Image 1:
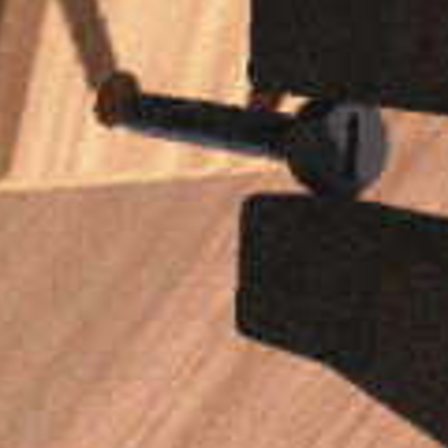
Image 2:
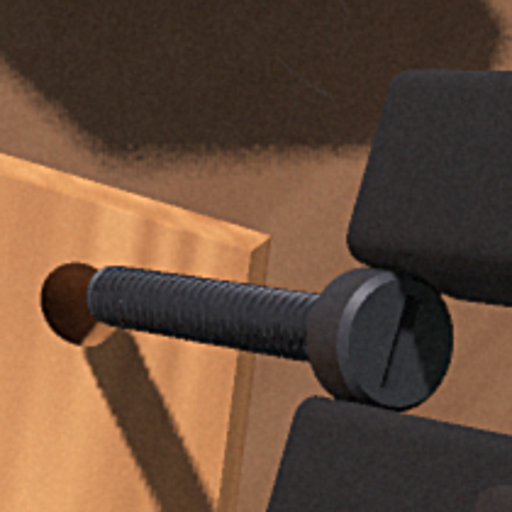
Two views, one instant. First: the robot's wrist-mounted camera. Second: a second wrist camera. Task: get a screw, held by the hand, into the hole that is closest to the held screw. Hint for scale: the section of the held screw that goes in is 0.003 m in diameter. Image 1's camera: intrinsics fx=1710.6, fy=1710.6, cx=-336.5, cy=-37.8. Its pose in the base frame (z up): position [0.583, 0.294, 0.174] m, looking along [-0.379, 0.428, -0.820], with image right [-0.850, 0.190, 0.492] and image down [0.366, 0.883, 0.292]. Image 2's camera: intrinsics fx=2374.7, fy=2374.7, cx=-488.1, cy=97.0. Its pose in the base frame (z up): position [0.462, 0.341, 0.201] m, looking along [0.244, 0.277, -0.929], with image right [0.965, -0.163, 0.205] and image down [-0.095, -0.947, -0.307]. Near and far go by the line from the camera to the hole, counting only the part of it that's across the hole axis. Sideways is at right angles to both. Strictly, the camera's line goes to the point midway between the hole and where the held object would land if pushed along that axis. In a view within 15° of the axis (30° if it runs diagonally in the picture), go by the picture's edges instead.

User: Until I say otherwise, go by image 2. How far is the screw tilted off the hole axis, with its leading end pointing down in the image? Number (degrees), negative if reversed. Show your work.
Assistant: Leading end at (111, 295)
20 mm back along its center line: (394, 341)
If it were straight, that would be at (330, 180)
The difference has a component of 173.8 px down in the image
At about 25.63 px/mm, that's 173.8 / 25.63 = 6.8 mm
Its rear end leans asin(6.8 / 20) = 20° that way, so its leading end points up in the image
Answer: -20
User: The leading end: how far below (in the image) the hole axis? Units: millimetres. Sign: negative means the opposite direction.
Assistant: 0.3
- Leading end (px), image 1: (137, 112)
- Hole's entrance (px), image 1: (117, 99)
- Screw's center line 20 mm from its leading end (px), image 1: (347, 147)
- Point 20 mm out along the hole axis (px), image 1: (358, 220)
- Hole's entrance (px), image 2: (80, 304)
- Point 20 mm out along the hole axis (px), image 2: (288, 193)
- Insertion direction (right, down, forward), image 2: [-0.21, 0.31, 0.93]
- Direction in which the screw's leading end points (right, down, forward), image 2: [-0.33, -0.01, 0.94]
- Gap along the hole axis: 2.4 mm
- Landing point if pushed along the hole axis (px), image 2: (89, 306)
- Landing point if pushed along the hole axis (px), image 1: (112, 100)
